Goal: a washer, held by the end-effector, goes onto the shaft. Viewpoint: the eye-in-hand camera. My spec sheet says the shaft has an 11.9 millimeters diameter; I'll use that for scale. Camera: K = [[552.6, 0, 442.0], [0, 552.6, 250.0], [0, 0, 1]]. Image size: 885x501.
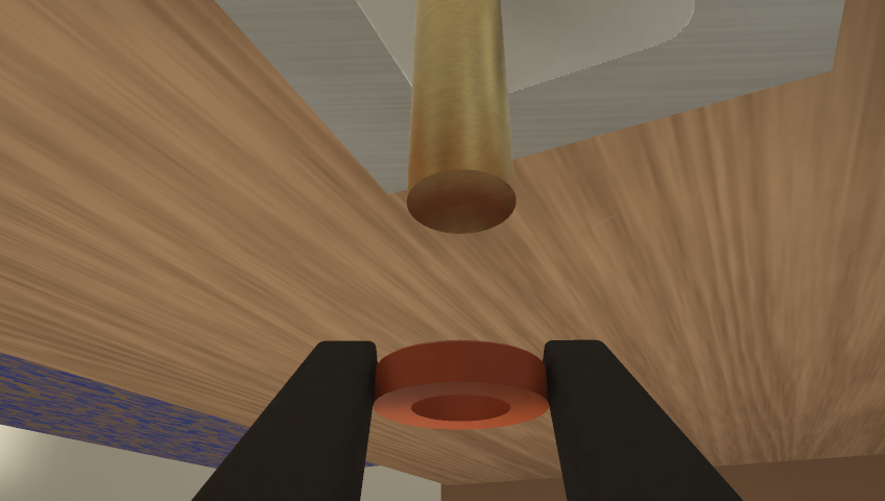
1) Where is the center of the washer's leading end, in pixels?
[460, 370]
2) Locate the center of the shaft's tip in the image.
[461, 204]
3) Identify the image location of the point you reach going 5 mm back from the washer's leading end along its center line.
[460, 407]
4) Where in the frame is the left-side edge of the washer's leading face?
[376, 371]
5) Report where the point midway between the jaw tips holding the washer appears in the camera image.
[460, 355]
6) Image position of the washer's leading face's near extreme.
[459, 339]
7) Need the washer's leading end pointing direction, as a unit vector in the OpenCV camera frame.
[0.00, -0.86, 0.51]
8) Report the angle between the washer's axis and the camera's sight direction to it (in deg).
71
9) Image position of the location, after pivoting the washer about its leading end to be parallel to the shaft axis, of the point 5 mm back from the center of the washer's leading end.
[460, 407]
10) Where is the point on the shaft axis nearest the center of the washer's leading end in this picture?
[462, 288]
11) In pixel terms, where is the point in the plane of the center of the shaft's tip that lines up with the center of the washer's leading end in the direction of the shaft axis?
[459, 302]
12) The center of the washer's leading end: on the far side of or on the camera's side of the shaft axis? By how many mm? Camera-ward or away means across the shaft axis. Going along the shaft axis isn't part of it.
24.7 mm to the far side
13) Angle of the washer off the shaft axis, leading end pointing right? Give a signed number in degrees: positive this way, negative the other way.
0
